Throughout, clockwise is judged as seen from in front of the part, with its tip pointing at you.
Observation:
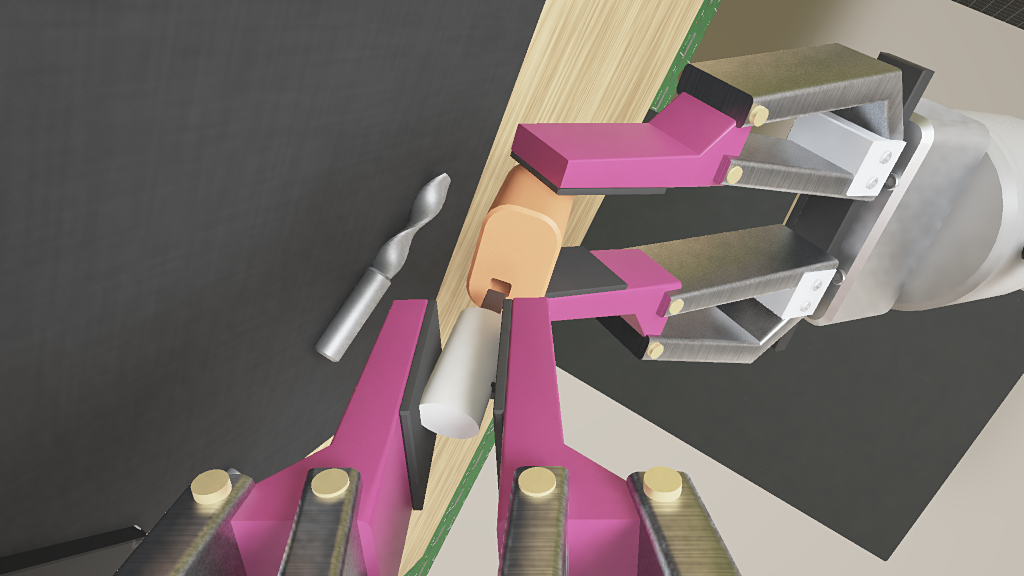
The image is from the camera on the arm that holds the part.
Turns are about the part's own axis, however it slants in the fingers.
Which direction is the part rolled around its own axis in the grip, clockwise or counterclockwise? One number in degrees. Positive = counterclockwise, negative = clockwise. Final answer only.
17.8
